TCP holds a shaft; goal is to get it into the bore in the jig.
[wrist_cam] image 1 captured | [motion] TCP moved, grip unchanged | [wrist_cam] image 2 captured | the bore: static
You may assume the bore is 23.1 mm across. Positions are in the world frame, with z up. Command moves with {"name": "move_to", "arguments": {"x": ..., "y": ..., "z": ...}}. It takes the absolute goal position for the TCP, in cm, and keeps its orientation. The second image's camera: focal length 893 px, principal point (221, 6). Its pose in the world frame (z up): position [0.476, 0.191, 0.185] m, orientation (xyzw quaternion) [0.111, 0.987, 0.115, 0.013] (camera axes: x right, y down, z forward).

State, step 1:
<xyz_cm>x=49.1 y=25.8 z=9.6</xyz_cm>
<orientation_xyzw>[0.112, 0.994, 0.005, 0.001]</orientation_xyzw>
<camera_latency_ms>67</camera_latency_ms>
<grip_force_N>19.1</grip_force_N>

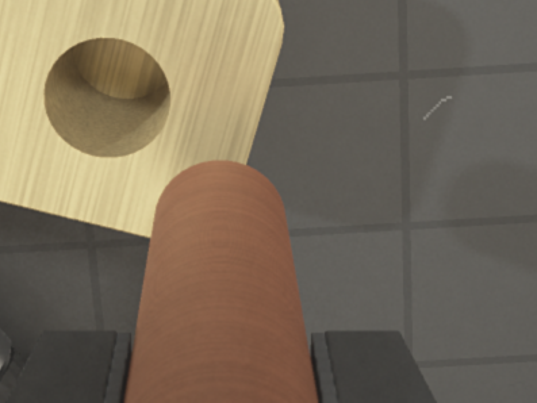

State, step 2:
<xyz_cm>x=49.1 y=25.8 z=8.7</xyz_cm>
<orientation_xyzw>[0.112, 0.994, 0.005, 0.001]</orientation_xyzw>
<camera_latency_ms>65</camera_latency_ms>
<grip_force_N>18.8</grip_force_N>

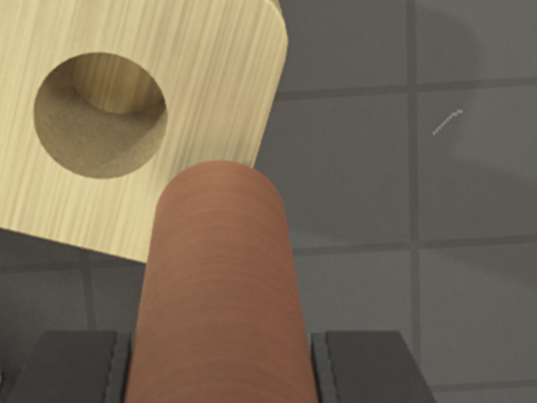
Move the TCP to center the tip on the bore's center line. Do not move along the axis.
{"name": "move_to", "arguments": {"x": 50.7, "y": 23.7, "z": 8.7}}
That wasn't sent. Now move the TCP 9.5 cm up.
{"name": "move_to", "arguments": {"x": 49.1, "y": 25.8, "z": 18.2}}
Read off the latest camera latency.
65 ms
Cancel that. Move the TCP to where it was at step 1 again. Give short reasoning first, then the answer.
Now at x=49.1 y=25.8 z=8.7
Move by x=0.0 y=0.0 z=0.9
x: 49.1 + 0.0 = 49.1
y: 25.8 + 0.0 = 25.8
z: 8.7 + 0.9 = 9.6
Final answer: {"name": "move_to", "arguments": {"x": 49.1, "y": 25.8, "z": 9.6}}
